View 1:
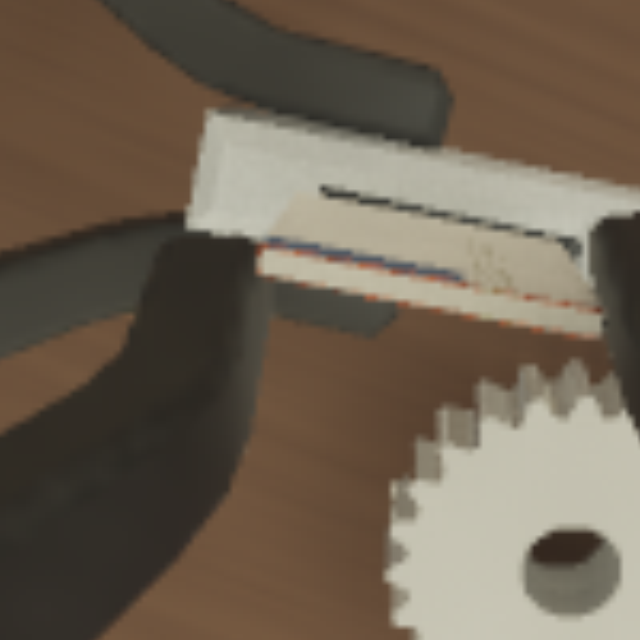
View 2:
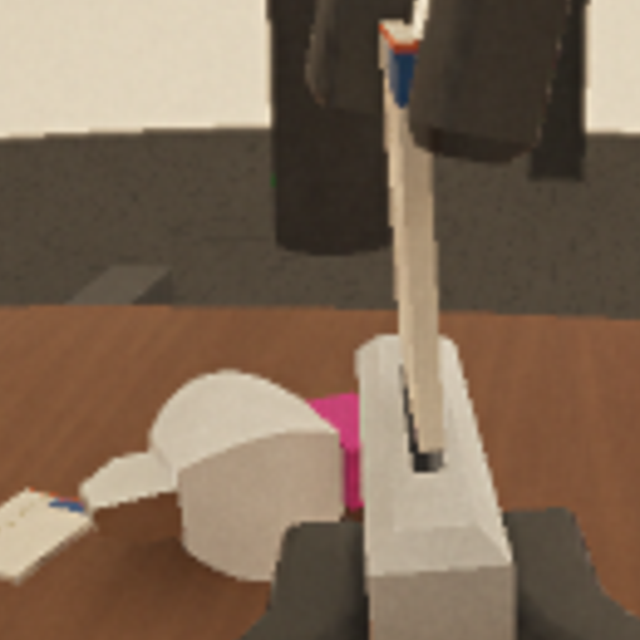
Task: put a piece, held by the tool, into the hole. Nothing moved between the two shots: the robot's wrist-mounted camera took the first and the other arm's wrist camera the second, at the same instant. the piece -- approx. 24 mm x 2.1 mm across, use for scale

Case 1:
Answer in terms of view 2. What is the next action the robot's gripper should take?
Move the piece 2.1 mm further from the camera. Then push it straight in.
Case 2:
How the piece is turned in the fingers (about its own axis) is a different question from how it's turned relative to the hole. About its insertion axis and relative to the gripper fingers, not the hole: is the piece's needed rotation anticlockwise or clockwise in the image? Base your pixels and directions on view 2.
anticlockwise
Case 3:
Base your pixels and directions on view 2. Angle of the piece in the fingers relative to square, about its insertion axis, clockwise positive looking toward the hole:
+14°
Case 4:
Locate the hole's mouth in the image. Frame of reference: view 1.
[449, 227]
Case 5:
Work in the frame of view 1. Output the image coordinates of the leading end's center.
[427, 228]
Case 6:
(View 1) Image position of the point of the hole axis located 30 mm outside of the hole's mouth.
[459, 288]
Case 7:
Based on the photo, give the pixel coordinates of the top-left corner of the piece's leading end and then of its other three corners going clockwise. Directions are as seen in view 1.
[297, 190], [560, 242], [555, 264], [293, 213]
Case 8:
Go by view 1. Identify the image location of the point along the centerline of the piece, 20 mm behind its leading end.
[429, 264]
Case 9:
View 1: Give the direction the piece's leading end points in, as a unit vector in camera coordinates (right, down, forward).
[-0.02, -0.11, 0.99]
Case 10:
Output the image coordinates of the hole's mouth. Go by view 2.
[419, 412]
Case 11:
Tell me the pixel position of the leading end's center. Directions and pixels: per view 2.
[420, 394]
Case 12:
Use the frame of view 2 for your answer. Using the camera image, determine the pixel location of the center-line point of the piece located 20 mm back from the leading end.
[407, 173]
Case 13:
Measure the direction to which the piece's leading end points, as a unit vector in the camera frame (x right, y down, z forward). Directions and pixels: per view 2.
[0.05, 0.88, 0.46]
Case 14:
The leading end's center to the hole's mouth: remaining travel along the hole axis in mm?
2.6 mm
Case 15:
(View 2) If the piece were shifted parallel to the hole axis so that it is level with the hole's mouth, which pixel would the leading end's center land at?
[422, 421]
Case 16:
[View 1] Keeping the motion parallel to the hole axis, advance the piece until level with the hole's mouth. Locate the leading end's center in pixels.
[426, 223]
